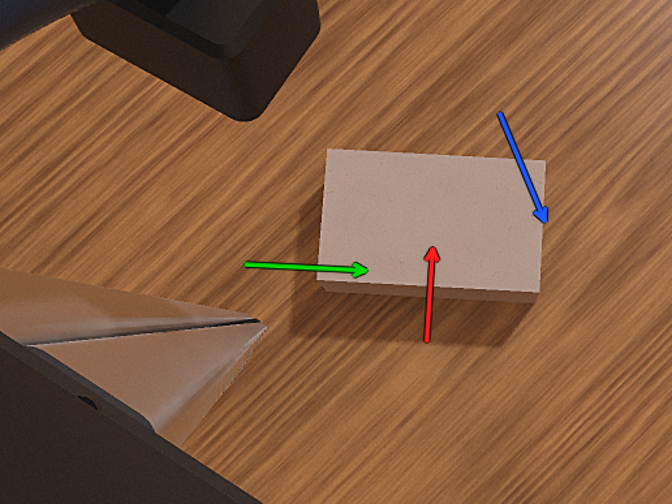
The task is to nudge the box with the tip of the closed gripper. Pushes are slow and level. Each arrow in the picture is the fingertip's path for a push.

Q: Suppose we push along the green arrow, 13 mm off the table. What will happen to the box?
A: It slides, and turns counterclockwise by about 10° (seen from above).
